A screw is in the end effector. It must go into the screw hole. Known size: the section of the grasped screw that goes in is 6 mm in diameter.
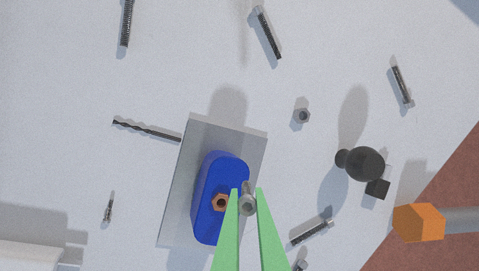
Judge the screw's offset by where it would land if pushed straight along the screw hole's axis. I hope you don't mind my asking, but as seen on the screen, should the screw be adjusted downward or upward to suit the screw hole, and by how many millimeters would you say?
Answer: Downward, 16.4 mm
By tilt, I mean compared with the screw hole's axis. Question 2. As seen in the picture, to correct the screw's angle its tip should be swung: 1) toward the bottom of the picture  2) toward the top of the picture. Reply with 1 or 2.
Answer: 2
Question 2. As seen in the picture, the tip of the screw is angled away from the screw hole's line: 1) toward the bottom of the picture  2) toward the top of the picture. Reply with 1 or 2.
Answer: 1
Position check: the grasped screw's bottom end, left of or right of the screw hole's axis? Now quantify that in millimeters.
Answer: Right, 13.0 mm
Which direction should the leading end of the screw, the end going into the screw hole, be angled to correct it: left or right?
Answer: left
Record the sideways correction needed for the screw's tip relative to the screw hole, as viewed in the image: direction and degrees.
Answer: Left, 16°
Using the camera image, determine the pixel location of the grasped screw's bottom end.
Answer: (246, 184)
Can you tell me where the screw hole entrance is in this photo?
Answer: (221, 203)
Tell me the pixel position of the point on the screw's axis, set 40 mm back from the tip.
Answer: (247, 203)
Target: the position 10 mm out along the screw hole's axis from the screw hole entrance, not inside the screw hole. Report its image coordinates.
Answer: (224, 208)
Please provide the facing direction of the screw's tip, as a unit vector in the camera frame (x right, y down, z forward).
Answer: [0.01, -0.05, 1.00]
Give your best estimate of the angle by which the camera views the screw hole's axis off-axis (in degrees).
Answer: 22°
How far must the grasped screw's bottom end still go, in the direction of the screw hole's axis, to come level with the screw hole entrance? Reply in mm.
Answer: 16.6 mm
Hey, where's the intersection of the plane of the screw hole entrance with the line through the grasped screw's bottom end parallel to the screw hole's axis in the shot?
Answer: (239, 178)
